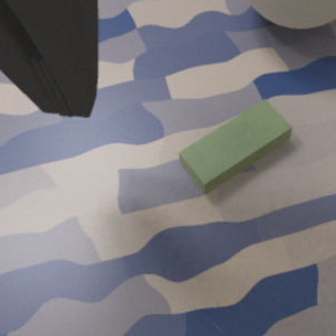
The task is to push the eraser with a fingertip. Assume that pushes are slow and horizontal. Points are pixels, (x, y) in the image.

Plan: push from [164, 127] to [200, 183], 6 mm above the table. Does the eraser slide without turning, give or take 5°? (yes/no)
no

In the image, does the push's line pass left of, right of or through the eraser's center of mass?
Left of it

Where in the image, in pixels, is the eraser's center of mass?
[236, 145]

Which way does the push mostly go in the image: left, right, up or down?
down
